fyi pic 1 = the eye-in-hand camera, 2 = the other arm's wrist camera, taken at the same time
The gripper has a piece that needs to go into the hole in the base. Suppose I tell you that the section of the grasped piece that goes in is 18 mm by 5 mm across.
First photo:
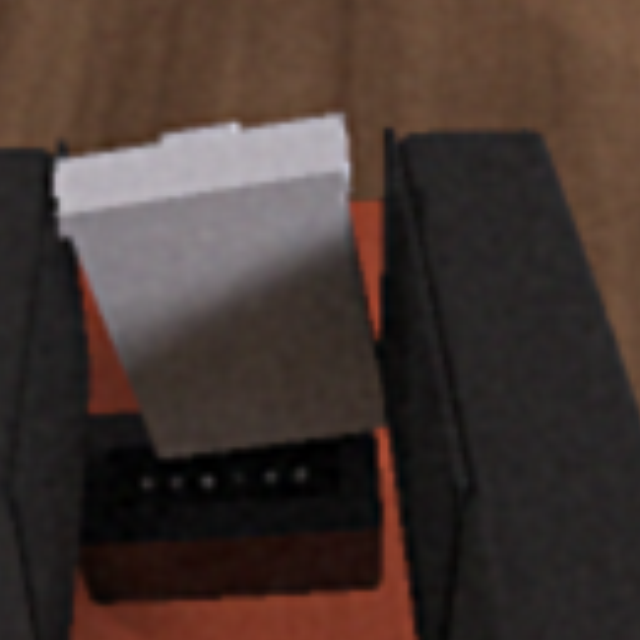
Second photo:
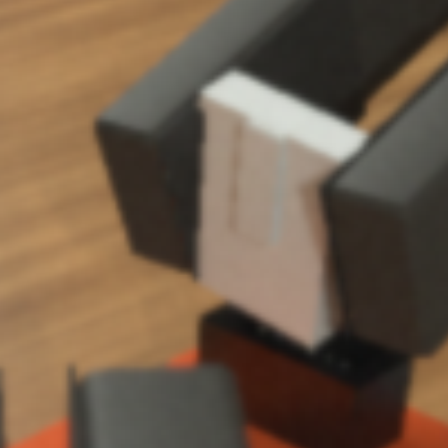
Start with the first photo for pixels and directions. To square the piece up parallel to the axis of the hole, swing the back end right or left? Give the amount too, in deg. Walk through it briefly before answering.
Tip at (273, 420)
20 mm back along its center line: (219, 241)
If it were straight, that would be at (256, 272)
The difference has a component of 31.8 px left
At about 14.75 px/mm, that's 31.8 / 14.75 = 2.2 mm
Its back end leans asin(2.2 / 20) = 6° that way, so its tip points right
So: 6 degrees right

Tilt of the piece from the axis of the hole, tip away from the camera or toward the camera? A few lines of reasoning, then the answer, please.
Tip at (273, 420)
20 mm back along its center line: (219, 241)
If it were straight, that would be at (256, 272)
The difference has a component of 40.2 px away from the camera
At about 11.93 px/mm, that's 40.2 / 11.93 = 3.4 mm
Its back end leans asin(3.4 / 20) = 10° that way, so its tip points toward the camera
So: toward

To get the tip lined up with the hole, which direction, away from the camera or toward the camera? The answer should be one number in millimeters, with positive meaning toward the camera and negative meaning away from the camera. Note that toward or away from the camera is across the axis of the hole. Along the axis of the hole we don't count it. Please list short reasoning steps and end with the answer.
The first photo: tip at (273, 420), hole at (222, 470)
The second photo: tip at (266, 305), hole at (304, 334)
Let g be the gap along the axis, d the offset away from the first photo's camera, and s the offset to the right in the first photo
s ≈ 4.5 mm
In the first photo it looks 3.2 mm out along the axis: 0.47 g + 0.88 d - 0.03 s = 3.2
In the second photo it looks 3.2 mm out along the axis: 0.87 g - 0.43 d + 0.24 s = 3.2
Solving: g = 3.4 mm, d = 2.0 mm
So: 2.0

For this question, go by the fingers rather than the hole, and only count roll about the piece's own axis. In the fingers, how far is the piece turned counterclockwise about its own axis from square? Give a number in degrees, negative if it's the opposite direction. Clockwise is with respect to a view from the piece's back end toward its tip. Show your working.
Across its tip, its midline runs from (161, 435) to (387, 404)
Square in the fingers, that would run from (161, 437) to (387, 402)
So it's rolled about 1° clockwise
So: -1

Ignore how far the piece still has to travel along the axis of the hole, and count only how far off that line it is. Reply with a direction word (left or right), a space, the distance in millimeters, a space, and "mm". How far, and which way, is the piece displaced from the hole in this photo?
right 4.5 mm

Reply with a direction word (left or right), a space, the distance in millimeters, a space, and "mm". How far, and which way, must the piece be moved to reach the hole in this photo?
left 4.5 mm
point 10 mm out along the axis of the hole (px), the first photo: (211, 407)
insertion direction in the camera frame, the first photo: [0.13, 0.56, 0.82]
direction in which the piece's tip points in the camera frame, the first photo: [0.24, 0.67, 0.70]
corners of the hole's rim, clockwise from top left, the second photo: (231, 316), (260, 301), (381, 353), (352, 370)
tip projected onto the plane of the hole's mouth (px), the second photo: (264, 329)
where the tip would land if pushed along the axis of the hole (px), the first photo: (275, 441)

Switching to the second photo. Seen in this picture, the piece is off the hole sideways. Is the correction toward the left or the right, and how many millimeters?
Toward the right, 4.9 mm

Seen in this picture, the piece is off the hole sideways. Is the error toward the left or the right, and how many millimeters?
Toward the left, 4.9 mm
